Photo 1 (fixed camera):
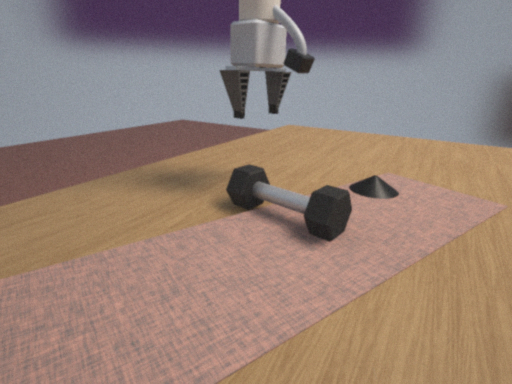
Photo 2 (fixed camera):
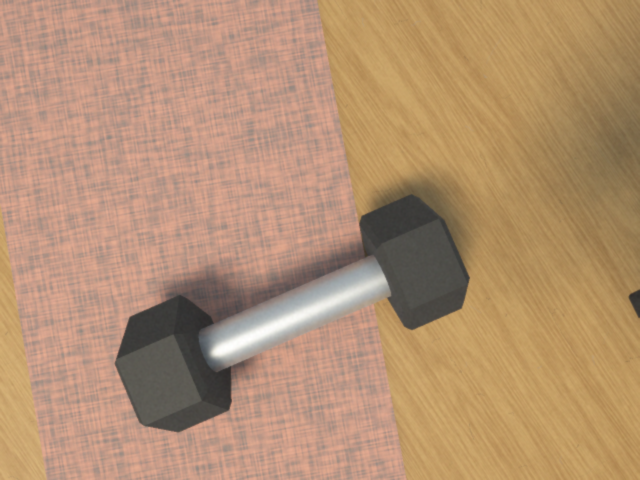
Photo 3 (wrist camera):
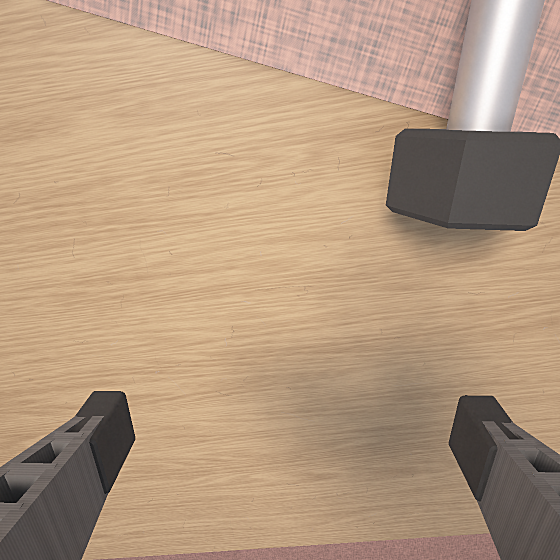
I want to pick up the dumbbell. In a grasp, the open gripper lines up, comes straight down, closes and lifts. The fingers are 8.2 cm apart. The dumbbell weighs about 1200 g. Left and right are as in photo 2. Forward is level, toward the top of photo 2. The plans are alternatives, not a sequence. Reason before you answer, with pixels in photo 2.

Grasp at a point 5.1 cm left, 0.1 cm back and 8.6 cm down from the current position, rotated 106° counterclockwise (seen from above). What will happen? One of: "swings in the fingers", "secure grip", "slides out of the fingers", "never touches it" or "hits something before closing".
Open fingertips: (406, 413) and (524, 306)
Their height above the table: 3.7 cm
Way in: clear.
Between the pads: nothing. They close 1.6 cm to the side of it.
Answer: never touches it

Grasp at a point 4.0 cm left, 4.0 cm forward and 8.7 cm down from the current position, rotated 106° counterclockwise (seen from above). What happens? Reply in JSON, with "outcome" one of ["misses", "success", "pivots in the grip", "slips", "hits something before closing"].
Open fingertips: (427, 331) and (544, 225)
Their height above the table: 3.7 cm
Way in: a finger hits the dumbbell at (416, 321).
Answer: {"outcome": "hits something before closing"}

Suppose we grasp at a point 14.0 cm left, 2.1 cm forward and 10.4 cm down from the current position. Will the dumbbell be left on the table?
Open fingertips: (262, 245) and (326, 378)
Their height above the table: 1.9 cm
Way in: clear.
The fingers overlap it by 2.2 cm from their tips.
Width at the pads: 2.4 cm
Once gripped, the pads press on it head-on.
Weight: about 1200 g
Center of mass: (295, 312), 0.2 cm horizontally from the middle of where it's gripped
The pads can hold that.
Answer: No.

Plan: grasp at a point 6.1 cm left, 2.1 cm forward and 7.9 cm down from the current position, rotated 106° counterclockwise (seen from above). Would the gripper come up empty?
Open fingertips: (388, 373) and (509, 262)
Their height above the table: 4.5 cm
Way in: clear.
The fingers overlap it by 0.7 cm from their tips.
They meet a corner or a slope.
That's too steep for friction to hold.
Answer: Yes

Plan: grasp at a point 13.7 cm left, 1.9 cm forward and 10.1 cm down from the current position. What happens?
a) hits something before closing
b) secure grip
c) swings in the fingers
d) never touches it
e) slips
Open fingertips: (266, 248) and (330, 383)
Their height above the table: 2.2 cm
Way in: clear.
The fingers overlap it by 1.9 cm from their tips.
Width at the pads: 2.3 cm
Once gripped, the pads press on it head-on.
Weight: about 1200 g
Center of mass: (295, 312), 0.0 cm horizontally from the middle of where it's gripped
The pads can hold that.
Answer: b
